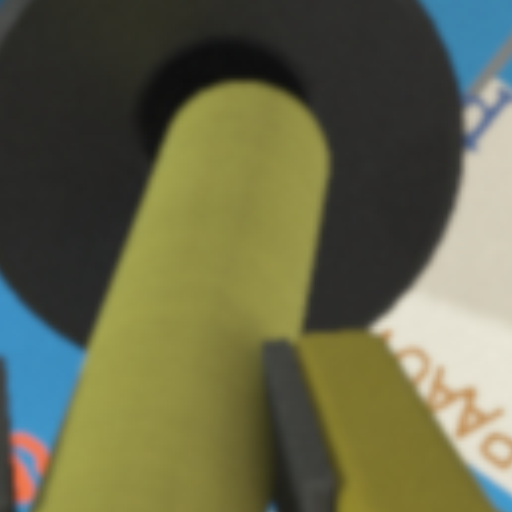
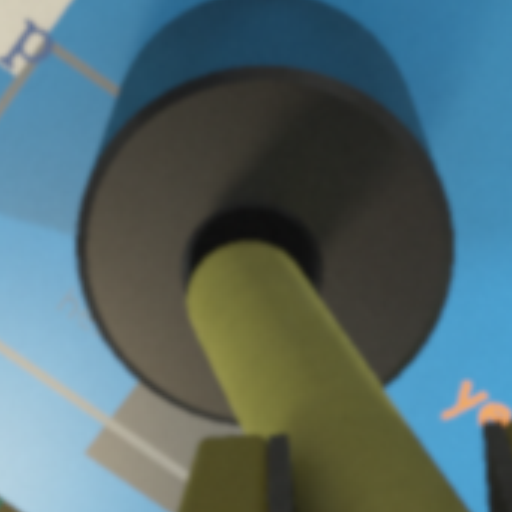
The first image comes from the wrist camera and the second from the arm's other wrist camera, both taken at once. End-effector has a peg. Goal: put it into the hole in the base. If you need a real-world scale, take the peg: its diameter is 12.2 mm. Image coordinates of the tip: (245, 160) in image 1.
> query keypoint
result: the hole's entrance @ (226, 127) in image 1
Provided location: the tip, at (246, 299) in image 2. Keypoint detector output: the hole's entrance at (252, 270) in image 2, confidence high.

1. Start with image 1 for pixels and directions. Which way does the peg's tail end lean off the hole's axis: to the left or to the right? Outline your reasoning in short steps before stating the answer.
Tip at (245, 160)
50 mm back along its center line: (177, 414)
If it were straight, that would be at (333, 416)
The difference has a component of 147.6 px to the left
At about 17.26 px/mm, that's 147.6 / 17.26 = 8.6 mm
Its tail end leans asin(8.6 / 50) = 10° that way, so its tip points to the right
Answer: left
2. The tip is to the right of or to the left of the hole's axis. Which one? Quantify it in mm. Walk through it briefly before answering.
Tip at (245, 160), hole at (226, 127)
Gap along the axis ≈ 9.7 mm
Pushed straight in, it lands at (233, 124)
Its miss has a component of 7.5 px to the right
Scale that way ≈ 12.62 px/mm
Offset = 7.5 / 12.62 = 0.6 mm
Answer: 0.6 mm right
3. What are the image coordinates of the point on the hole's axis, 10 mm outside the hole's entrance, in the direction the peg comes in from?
(239, 164)
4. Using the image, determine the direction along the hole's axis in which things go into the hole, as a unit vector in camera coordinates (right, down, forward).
[0.08, -0.18, 0.98]
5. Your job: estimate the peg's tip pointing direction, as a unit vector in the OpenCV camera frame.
[0.26, -0.18, 0.95]
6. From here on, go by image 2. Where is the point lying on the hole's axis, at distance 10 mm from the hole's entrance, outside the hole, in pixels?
(251, 298)
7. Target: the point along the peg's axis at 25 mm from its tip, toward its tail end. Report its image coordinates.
(294, 380)
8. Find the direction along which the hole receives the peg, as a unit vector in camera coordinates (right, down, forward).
[0.08, -0.18, 0.98]
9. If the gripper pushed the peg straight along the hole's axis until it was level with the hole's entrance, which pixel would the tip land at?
(247, 272)
